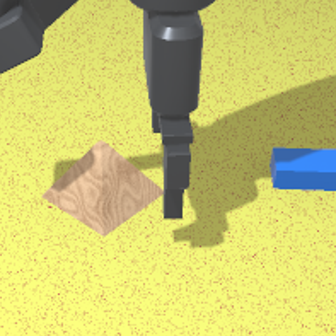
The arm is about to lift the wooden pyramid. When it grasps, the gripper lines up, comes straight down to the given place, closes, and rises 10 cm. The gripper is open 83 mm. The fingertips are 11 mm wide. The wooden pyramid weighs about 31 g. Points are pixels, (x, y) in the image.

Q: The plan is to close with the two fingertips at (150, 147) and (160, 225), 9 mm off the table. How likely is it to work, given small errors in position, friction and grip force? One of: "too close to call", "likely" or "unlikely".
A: unlikely
